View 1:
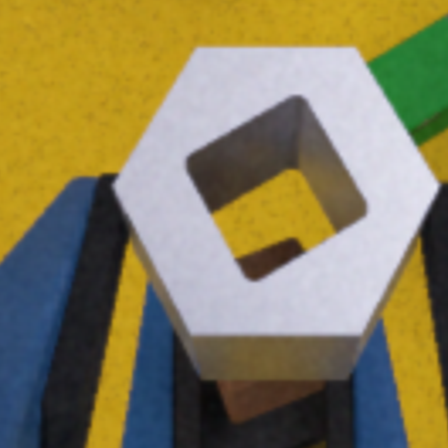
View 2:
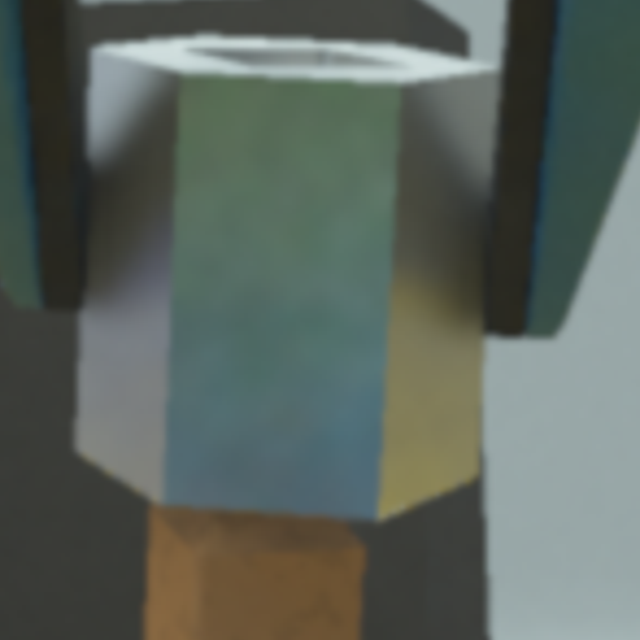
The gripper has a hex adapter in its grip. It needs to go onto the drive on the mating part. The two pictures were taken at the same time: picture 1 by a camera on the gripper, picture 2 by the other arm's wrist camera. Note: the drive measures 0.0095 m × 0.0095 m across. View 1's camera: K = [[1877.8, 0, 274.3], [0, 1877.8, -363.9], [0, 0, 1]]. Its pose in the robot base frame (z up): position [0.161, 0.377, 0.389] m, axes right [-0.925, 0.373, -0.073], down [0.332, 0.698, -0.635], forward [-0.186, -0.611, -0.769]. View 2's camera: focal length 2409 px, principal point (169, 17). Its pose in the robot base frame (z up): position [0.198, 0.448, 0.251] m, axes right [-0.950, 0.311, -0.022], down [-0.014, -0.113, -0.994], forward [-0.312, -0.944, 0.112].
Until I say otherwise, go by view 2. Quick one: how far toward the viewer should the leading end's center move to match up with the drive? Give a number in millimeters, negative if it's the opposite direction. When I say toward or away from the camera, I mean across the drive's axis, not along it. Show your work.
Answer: Leading end at (275, 466), drive at (256, 490)
Gap along the axis ≈ 0.1 mm
Pushed straight on, it lands at (275, 469)
Its miss has a component of 21.9 px away from the viewer
Scale that way ≈ 4.91 px/mm
Offset = 21.9 / 4.91 = 4.5 mm
So: 4.5
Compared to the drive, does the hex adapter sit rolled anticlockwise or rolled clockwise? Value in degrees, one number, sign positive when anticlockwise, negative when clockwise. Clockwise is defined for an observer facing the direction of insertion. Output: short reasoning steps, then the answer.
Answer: Across its leading end, its midline runs from (117, 481) to (424, 453)
Matched to the drive, that would run from (107, 473) to (437, 460)
So it's rolled about 9° anticlockwise
So: 9
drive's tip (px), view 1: (263, 308)
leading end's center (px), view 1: (274, 249)
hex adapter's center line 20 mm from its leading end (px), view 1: (275, 195)
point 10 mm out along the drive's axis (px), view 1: (263, 286)
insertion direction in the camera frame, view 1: [0.00, 0.48, 0.88]
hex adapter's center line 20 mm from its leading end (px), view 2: (292, 115)
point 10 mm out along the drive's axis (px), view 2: (265, 309)
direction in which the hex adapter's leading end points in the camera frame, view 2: [-0.04, 1.00, 0.08]
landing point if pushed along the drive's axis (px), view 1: (274, 250)
